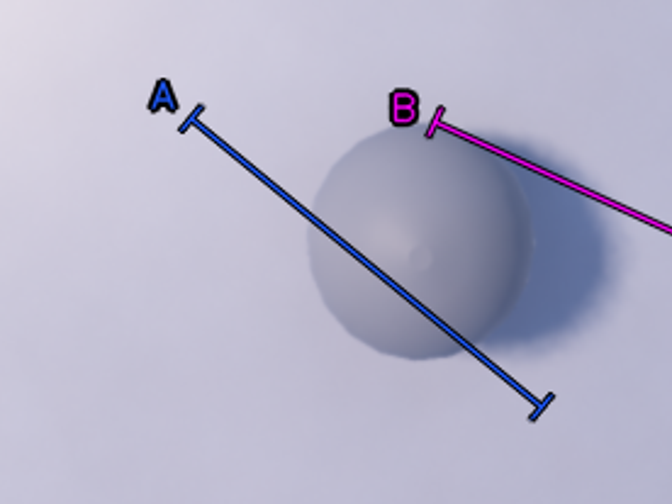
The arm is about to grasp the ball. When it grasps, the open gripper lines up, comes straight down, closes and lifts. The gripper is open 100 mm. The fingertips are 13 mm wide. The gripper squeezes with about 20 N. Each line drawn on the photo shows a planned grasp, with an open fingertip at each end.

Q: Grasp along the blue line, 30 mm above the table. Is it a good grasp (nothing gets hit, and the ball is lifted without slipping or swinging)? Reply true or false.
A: true
